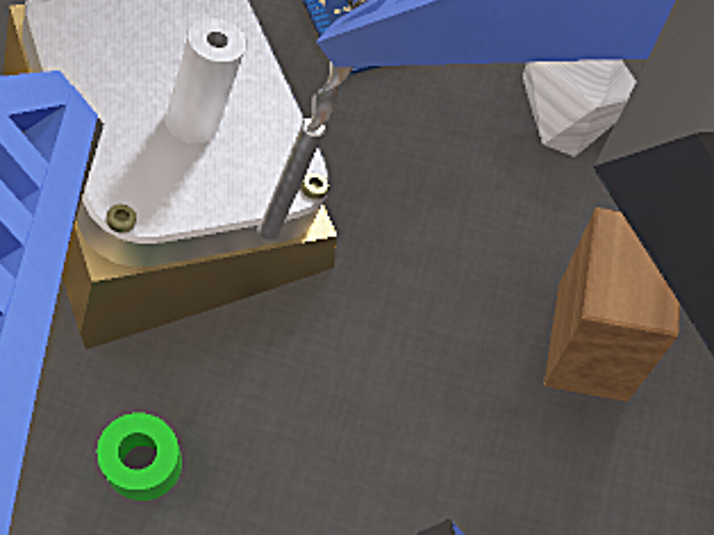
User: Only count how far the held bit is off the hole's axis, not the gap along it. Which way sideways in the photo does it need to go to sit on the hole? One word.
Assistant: left

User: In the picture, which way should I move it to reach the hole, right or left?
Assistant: left

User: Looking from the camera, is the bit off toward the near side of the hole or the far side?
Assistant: Near side

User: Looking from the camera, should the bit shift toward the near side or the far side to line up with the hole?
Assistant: Far side
